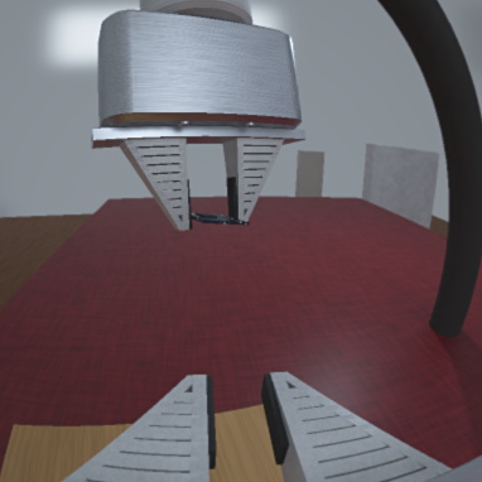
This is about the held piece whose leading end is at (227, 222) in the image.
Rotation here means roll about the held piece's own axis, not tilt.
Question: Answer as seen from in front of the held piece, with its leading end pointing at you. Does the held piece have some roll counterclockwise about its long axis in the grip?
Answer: no
